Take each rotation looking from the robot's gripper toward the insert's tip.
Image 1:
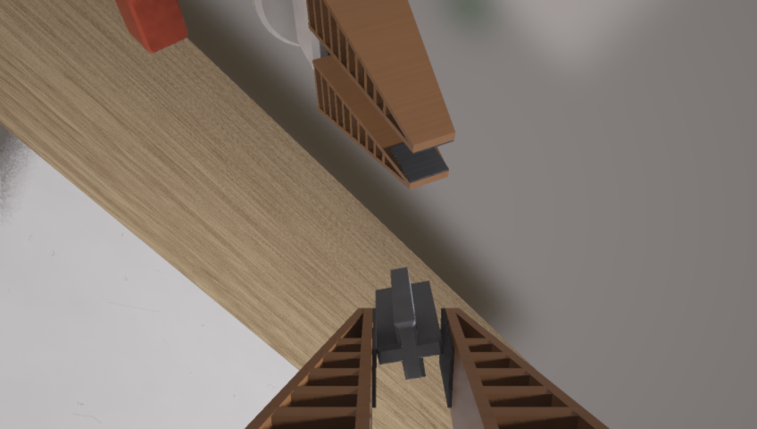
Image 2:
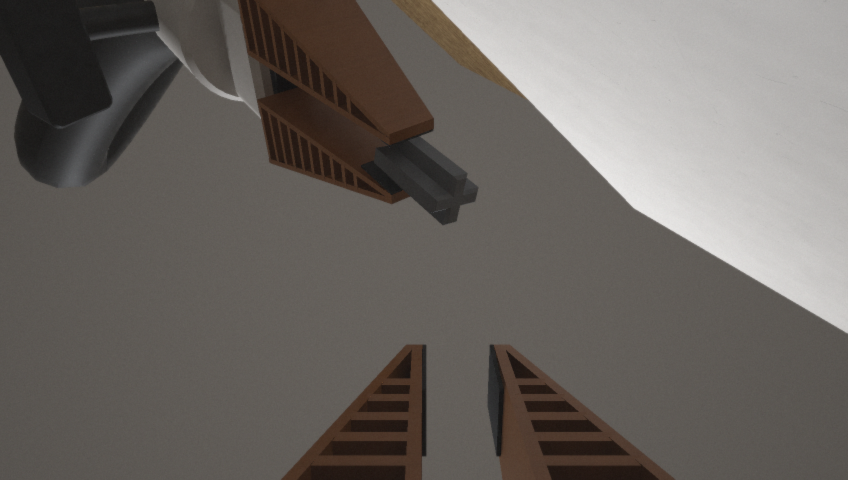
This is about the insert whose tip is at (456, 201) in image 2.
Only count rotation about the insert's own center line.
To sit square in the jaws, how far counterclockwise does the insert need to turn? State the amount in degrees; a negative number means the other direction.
-11
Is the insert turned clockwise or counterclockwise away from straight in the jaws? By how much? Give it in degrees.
counterclockwise, 11°
